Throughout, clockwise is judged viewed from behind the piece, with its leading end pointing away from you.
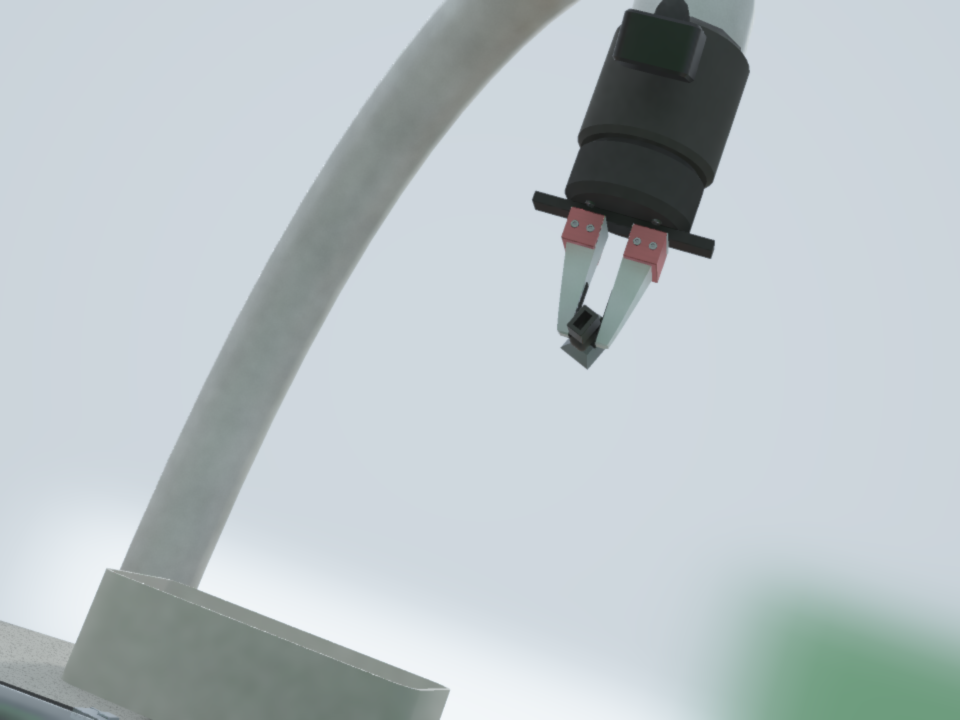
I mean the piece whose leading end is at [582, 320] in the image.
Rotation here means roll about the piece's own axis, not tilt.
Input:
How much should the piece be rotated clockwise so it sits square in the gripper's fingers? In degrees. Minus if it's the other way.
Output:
21
